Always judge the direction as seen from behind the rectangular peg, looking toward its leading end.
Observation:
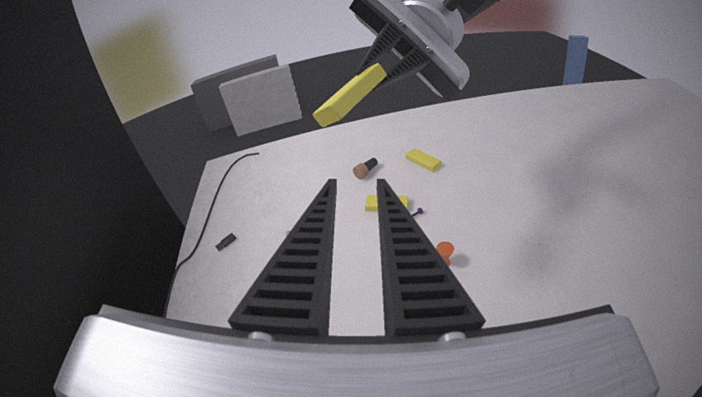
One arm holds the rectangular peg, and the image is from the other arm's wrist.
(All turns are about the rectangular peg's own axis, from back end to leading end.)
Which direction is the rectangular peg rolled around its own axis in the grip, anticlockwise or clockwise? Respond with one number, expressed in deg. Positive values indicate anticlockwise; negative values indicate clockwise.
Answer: 15

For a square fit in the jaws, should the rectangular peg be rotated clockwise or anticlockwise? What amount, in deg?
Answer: Clockwise, 15°
